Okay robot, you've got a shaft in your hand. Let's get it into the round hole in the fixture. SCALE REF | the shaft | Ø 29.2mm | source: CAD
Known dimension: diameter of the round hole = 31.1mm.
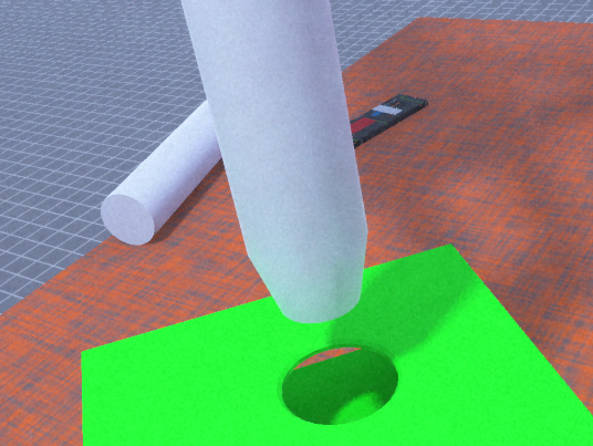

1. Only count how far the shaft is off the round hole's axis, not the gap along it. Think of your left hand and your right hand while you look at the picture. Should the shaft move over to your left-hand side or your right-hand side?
It should move over to the right-hand side.
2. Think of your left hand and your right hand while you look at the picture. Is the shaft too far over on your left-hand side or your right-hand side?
It's too far over on the left-hand side.
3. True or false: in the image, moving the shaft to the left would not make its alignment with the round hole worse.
False
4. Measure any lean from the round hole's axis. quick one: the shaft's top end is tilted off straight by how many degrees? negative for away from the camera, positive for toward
-3°
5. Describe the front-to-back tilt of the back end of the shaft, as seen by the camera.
Leaning away from the camera
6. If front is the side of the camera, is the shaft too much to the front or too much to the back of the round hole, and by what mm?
Too much to the back, 3 mm.
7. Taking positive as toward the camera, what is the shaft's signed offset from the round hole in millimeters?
-3 mm
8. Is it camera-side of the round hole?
No.
